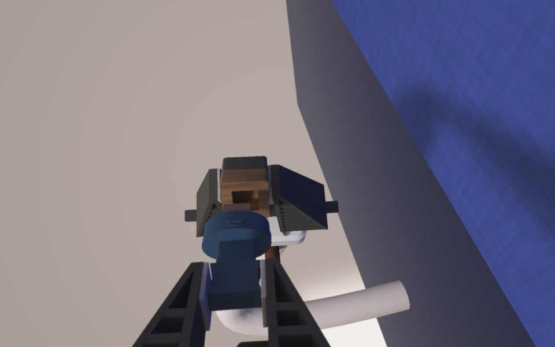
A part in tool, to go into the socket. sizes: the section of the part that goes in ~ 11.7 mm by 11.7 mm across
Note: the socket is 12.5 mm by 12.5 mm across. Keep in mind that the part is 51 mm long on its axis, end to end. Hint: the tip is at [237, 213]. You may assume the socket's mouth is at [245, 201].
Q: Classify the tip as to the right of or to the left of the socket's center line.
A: left

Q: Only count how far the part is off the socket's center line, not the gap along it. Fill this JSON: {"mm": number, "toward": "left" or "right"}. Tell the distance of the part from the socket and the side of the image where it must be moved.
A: {"mm": 3, "toward": "right"}

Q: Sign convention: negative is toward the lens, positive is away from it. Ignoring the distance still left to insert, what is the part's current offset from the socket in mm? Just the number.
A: -2

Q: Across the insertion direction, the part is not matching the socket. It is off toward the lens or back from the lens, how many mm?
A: Toward the lens, 2 mm.

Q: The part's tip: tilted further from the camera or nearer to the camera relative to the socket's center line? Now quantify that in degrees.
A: 7 degrees further

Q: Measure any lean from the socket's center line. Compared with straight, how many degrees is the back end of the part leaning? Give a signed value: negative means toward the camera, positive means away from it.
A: -7°

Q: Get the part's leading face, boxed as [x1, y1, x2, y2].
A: [224, 202, 250, 224]

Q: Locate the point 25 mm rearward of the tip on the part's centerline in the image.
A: [236, 249]

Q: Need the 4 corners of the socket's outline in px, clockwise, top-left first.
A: [231, 191], [257, 190], [258, 210], [233, 211]

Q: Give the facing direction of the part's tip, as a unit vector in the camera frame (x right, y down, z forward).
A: [-0.08, -0.45, 0.89]

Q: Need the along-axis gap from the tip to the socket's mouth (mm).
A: 12

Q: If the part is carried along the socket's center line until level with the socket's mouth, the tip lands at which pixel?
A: [238, 197]
